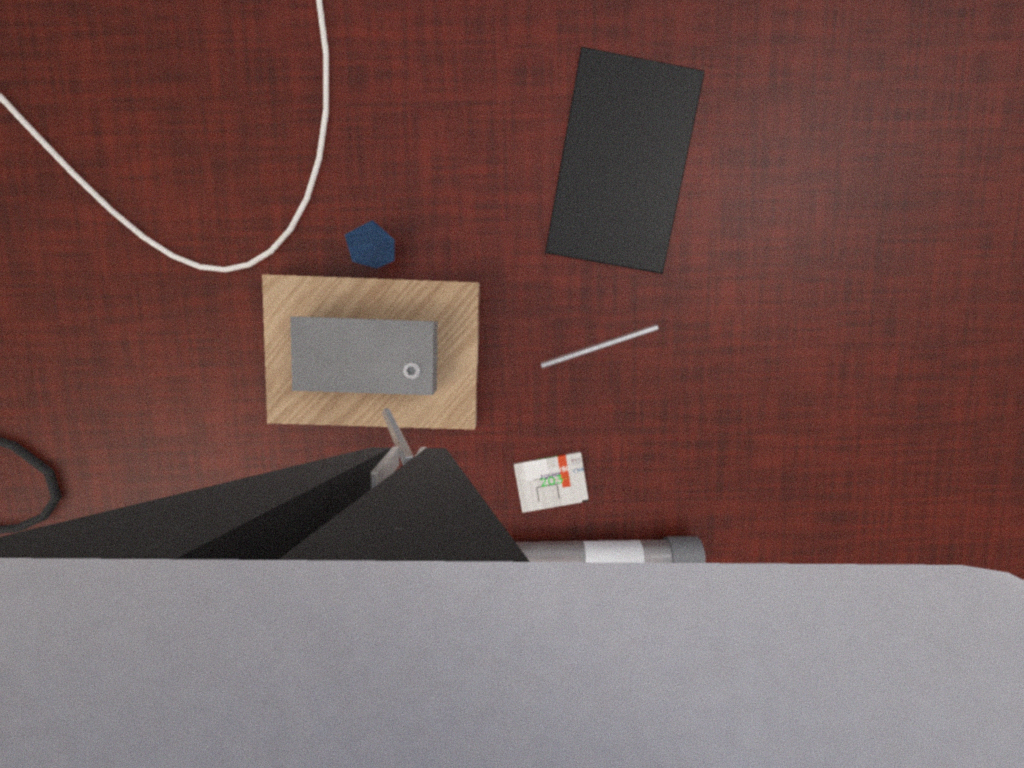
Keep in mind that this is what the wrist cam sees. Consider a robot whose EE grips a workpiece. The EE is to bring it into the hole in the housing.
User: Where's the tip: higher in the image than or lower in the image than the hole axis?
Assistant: lower

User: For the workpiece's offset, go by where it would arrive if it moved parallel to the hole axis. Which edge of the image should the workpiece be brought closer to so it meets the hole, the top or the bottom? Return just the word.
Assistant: top

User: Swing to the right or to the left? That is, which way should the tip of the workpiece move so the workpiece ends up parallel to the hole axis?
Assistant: right

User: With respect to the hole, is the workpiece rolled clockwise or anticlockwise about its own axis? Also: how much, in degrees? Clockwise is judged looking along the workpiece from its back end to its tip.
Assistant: Hard to tell from this view: somewhere between 13° clockwise and 19° anticlockwise. I'd look again from closer, or from another side.
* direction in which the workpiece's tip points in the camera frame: [-0.33, -0.14, 0.93]
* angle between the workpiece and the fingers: 18°

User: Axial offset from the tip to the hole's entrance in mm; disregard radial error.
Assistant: Hard to tell when looking along the axis: about 24 to 45 mm. A side view would settle it.
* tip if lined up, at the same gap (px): (386, 385)
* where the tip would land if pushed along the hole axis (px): (411, 392)
